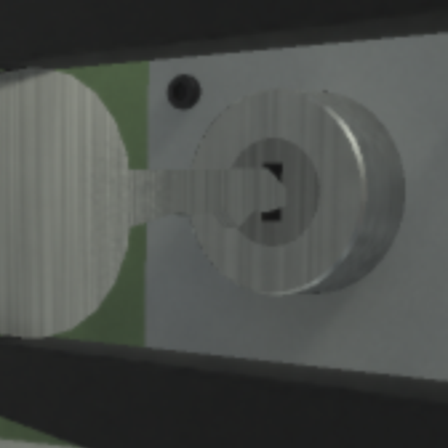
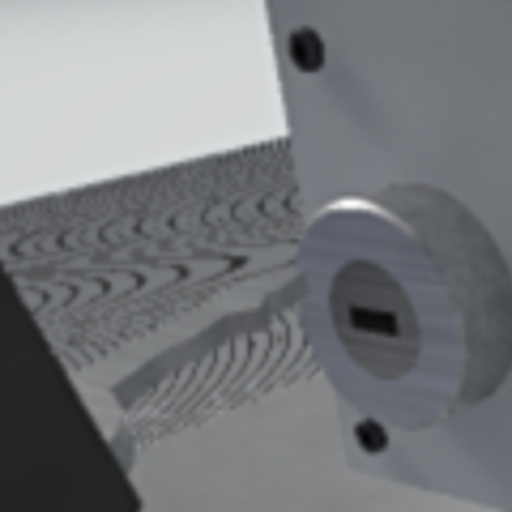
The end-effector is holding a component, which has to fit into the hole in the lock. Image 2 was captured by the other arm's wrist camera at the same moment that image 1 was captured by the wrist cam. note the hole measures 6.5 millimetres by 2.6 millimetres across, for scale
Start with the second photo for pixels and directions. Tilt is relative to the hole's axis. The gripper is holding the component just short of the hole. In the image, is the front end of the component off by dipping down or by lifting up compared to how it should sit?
up
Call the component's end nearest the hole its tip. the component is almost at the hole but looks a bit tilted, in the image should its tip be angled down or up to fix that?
its tip should be angled down.
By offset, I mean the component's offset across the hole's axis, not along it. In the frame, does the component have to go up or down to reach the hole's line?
It has to go down in the frame.
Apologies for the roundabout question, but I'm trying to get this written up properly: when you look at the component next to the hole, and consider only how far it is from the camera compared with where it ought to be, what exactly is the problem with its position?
It's too close to the camera
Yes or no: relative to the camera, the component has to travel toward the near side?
No
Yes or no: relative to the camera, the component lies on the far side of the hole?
No
